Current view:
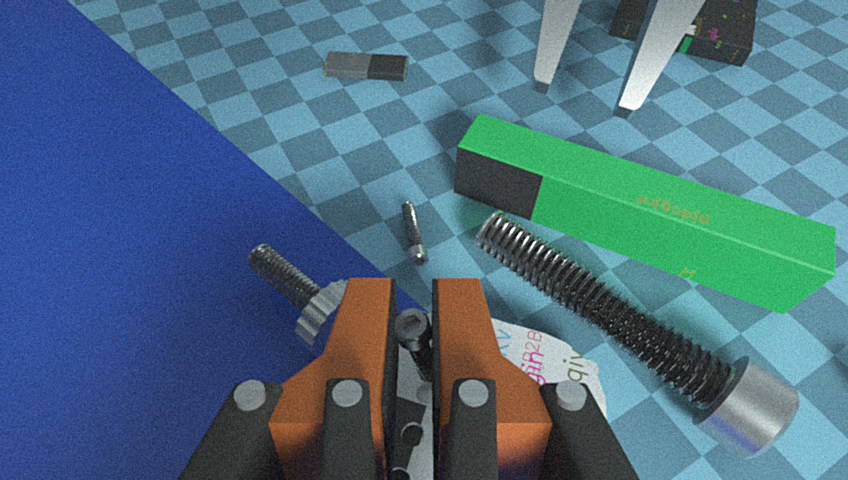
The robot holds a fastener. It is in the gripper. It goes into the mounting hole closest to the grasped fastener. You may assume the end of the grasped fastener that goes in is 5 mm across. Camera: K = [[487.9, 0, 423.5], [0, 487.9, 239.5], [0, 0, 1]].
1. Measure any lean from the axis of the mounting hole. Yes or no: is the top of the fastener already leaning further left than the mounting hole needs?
yes

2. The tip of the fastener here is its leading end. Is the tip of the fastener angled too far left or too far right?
Too far right

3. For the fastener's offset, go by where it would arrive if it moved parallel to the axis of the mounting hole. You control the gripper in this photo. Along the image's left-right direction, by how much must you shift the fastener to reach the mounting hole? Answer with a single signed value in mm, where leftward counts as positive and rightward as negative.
+0.6 mm

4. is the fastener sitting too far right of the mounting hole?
yes

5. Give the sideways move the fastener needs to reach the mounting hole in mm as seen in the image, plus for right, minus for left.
-0.6 mm

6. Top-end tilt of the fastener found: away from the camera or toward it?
The top end is tilted 3° away from the camera.

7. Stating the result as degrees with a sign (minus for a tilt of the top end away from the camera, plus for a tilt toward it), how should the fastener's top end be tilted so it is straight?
+3°
